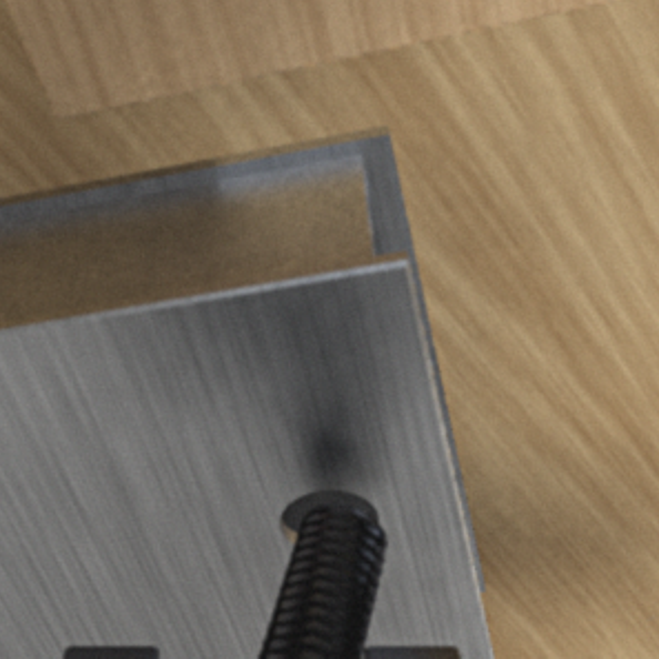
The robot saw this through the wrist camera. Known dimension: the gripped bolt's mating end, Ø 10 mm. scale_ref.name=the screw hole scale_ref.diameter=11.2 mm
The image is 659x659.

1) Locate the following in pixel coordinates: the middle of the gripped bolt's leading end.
(344, 533)

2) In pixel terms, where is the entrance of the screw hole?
(329, 522)

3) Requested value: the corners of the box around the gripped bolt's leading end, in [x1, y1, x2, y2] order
[301, 501, 388, 564]

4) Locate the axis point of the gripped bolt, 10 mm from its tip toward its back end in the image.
(323, 609)

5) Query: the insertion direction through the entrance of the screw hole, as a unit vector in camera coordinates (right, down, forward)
[0.00, -0.57, 0.82]

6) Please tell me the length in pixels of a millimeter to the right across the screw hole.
8.9

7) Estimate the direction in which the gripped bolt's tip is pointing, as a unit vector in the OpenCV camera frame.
[0.27, -0.50, 0.83]

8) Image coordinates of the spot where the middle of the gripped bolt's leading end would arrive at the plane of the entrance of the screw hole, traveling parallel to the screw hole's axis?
(342, 503)

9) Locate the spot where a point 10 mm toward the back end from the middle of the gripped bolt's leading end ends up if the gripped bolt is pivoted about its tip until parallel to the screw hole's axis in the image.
(350, 617)

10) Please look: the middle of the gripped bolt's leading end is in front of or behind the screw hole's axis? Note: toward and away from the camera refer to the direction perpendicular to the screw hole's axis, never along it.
in front

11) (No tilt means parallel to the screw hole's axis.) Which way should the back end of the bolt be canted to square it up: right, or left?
It should be canted right.

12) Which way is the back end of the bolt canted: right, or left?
It's canted left.

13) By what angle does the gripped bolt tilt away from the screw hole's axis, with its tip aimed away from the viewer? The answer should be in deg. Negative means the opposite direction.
5

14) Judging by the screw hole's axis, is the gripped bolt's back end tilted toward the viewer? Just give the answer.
yes
